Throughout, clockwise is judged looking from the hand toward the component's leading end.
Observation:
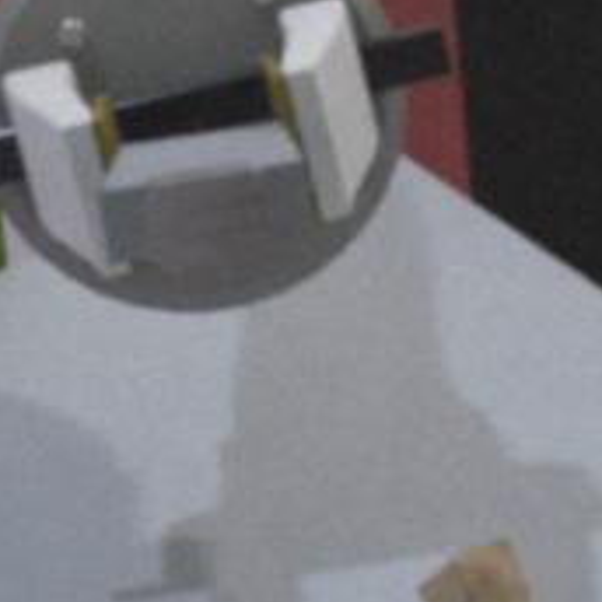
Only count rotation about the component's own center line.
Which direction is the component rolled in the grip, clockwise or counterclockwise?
counterclockwise
